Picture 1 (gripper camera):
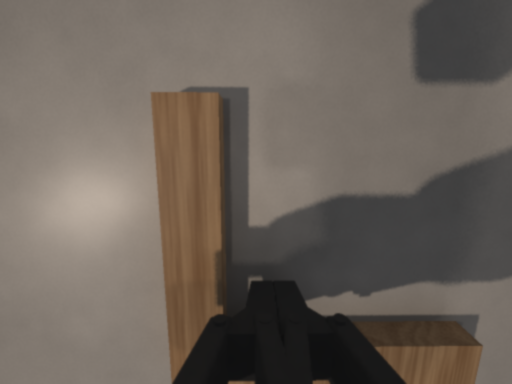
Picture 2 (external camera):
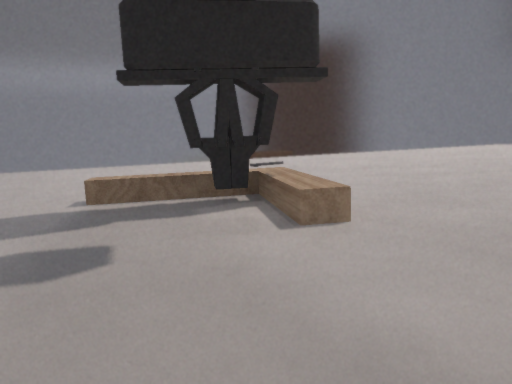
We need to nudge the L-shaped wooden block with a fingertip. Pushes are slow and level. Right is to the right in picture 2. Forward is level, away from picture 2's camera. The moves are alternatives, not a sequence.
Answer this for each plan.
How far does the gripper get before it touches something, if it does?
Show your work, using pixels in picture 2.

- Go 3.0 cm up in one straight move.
Path of the gripper's tip: (230, 186) to (228, 140)
Height above the table: 0.8 cm to 3.8 cm
Nothing is in the way.
Answer: All the way

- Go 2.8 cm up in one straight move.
Path of the gripper's tip: (230, 186) to (228, 143)
Height above the table: 0.8 cm to 3.6 cm
Nothing is in the way.
Answer: All the way

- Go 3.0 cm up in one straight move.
Path of the gripper's tip: (230, 186) to (228, 139)
Height above the table: 0.8 cm to 3.9 cm
Nothing is in the way.
Answer: All the way
